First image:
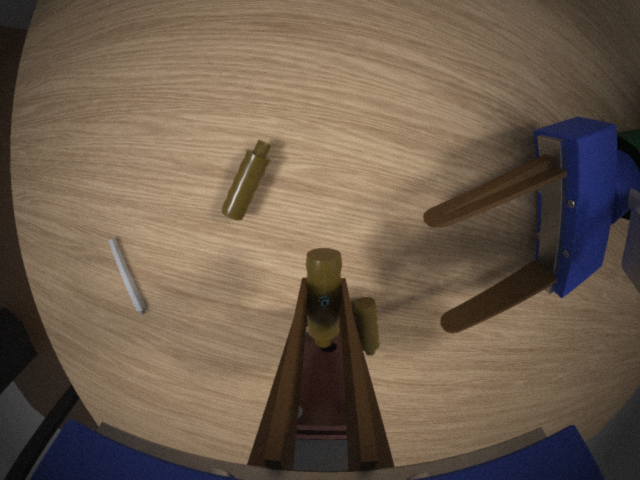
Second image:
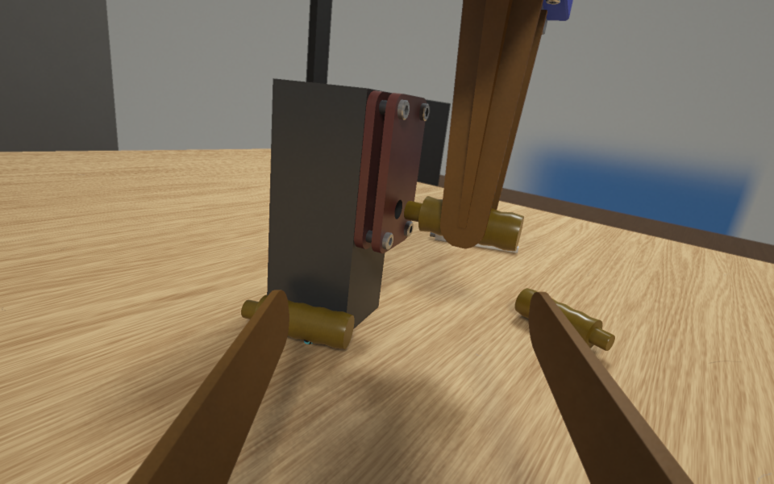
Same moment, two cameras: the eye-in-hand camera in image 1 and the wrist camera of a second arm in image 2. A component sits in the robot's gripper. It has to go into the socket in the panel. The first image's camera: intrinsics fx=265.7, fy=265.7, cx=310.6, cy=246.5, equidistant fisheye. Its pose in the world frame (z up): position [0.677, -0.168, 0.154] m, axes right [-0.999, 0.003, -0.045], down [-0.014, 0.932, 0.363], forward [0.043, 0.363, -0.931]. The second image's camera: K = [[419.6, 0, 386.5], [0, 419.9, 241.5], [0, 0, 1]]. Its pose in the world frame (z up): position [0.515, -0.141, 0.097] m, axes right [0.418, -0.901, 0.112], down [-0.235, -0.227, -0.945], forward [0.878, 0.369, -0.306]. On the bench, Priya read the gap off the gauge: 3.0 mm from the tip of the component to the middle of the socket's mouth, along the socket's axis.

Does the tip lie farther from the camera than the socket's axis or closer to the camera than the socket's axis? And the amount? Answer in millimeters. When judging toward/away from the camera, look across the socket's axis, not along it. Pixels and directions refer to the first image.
0.0 mm
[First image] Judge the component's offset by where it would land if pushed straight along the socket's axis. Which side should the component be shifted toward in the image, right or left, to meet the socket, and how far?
Right, 2.5 mm
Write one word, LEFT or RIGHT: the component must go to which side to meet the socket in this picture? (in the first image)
RIGHT
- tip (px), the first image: (323, 342)
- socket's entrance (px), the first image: (328, 346)
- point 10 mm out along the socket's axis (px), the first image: (328, 331)
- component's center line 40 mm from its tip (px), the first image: (323, 267)
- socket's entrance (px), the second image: (398, 209)
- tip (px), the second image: (407, 210)
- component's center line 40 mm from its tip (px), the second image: (504, 230)
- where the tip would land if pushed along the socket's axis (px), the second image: (400, 208)
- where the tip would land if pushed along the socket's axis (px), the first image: (323, 346)
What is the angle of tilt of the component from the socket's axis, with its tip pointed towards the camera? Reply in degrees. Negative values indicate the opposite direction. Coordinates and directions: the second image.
0
